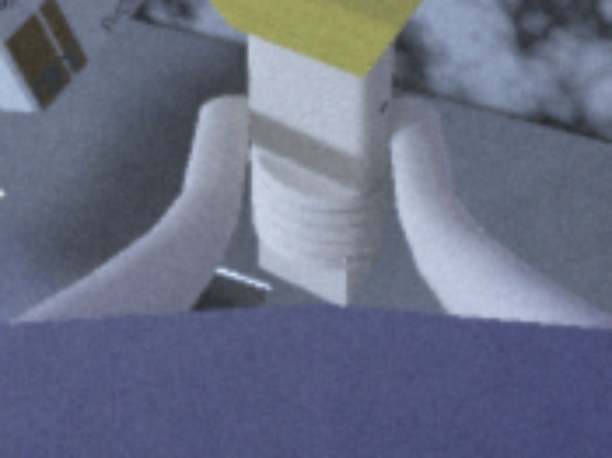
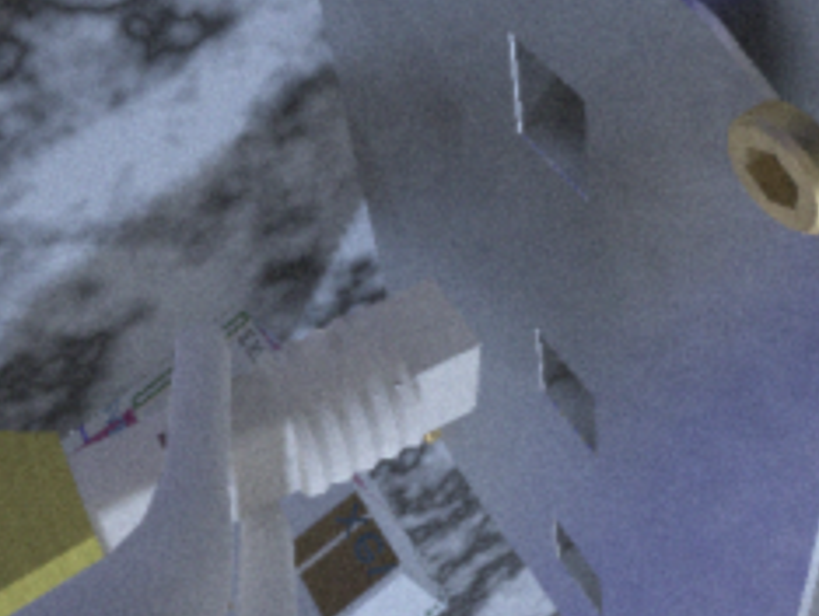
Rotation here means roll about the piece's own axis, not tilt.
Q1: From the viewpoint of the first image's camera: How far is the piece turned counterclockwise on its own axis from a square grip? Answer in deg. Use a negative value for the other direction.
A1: -29.2
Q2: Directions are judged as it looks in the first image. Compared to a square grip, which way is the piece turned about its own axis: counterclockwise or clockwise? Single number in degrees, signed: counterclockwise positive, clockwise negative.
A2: -29.2
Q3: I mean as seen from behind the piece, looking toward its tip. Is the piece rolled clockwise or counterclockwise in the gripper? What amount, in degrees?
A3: Clockwise, 29.2°
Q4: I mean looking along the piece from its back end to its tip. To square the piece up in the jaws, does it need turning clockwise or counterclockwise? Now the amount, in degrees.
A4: Counterclockwise, 29.2°
